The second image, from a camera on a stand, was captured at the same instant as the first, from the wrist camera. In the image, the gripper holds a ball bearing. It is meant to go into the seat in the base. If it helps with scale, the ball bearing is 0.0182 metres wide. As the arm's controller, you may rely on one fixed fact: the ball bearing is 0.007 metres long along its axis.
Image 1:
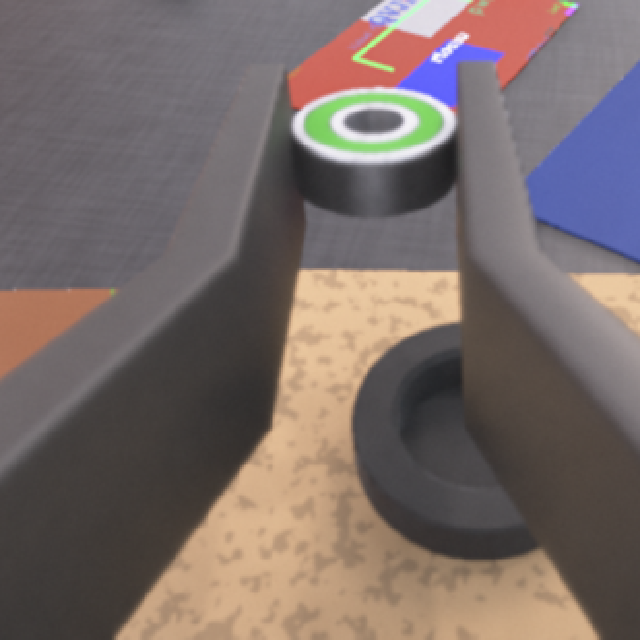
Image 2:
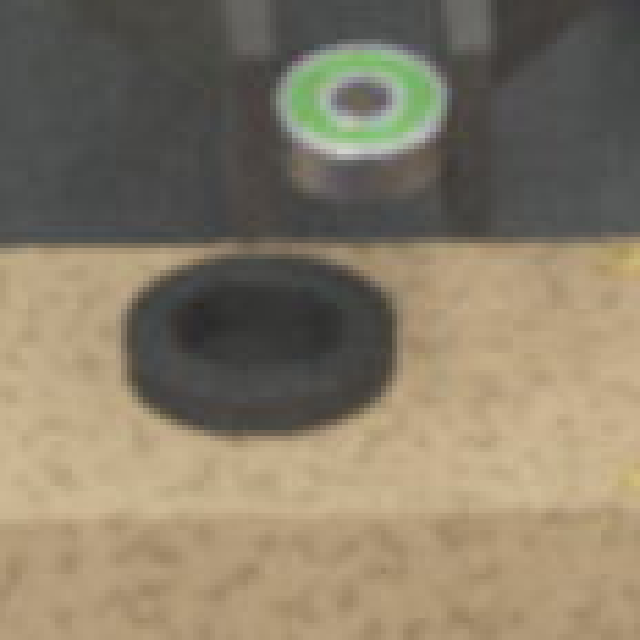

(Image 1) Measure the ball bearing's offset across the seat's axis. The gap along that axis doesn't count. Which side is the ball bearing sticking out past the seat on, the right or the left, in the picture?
left
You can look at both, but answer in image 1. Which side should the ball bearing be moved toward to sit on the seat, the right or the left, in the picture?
right
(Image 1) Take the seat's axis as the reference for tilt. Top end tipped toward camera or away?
away
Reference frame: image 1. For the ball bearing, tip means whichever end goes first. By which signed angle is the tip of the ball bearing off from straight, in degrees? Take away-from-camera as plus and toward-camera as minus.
-9°
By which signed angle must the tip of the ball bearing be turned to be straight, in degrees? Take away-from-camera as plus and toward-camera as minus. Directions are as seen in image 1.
+9°
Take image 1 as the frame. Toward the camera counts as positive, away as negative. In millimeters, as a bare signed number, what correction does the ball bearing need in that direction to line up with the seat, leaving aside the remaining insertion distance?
11.2
